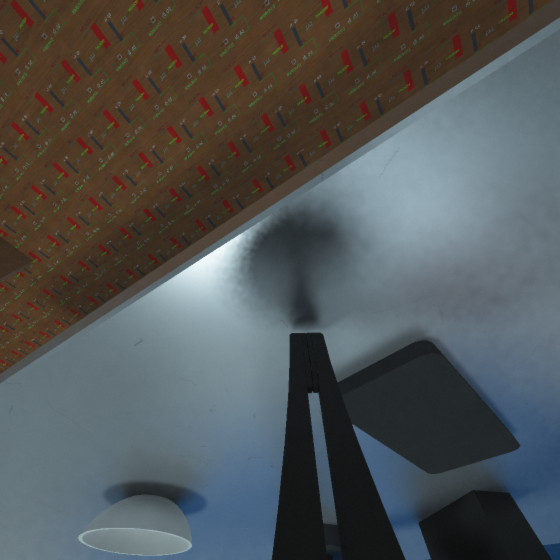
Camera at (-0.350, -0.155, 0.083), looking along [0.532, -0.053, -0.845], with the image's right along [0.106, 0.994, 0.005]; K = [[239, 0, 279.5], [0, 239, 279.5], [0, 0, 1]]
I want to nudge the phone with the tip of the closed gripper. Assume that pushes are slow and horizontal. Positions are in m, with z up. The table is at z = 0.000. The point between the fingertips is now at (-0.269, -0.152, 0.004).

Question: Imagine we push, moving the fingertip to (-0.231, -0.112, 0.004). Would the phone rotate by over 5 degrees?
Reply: No
